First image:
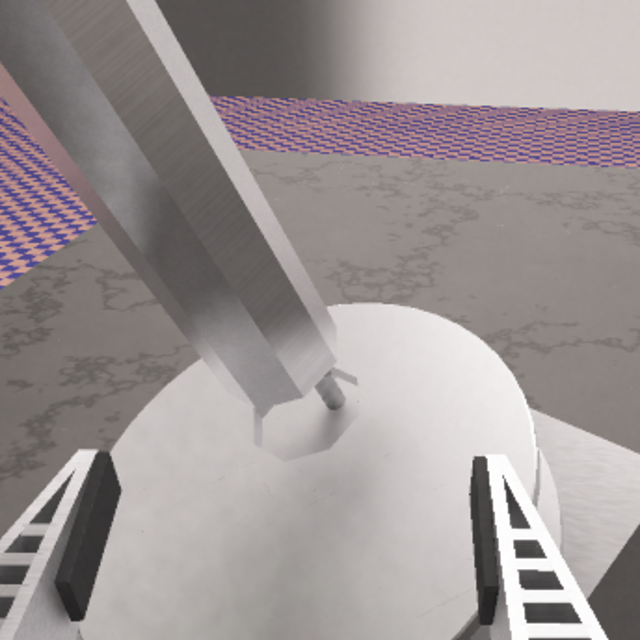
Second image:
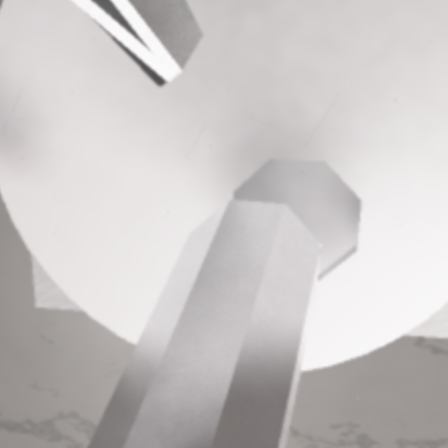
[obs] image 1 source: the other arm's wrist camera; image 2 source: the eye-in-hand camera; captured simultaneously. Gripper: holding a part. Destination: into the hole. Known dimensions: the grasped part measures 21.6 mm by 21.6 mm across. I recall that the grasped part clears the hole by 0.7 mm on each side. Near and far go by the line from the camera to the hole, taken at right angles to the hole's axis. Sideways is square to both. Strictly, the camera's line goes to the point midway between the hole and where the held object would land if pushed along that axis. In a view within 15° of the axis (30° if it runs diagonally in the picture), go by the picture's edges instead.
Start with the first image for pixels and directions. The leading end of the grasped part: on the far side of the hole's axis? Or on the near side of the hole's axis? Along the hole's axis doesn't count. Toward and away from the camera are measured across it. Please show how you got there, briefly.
The first image: tip at (284, 363), hole at (305, 410)
The second image: tip at (253, 260), hole at (293, 222)
Let g be the gap along the axis, d the offset away from the first image's camera, and s the offset to the right in the first image
s ≈ 1.7 mm
In the first image it looks 9.4 mm out along the axis: 0.71 g + 0.7 d = 9.4
In the second image it looks -4.7 mm across the axis (right is positive): 0.98 d - 0.18 s = -4.7
Solving: g = 17.7 mm, d = -4.5 mm
Final answer: Near side
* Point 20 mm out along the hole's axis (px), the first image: (262, 347)
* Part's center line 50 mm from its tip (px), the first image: (138, 140)
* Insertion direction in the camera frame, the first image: [0.32, 0.57, 0.76]
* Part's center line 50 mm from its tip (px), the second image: (202, 417)
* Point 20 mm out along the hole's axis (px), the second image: (281, 268)
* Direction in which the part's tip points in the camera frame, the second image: [0.25, -0.53, 0.81]
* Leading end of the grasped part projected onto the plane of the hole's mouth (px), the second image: (267, 221)
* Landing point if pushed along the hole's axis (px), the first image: (321, 419)
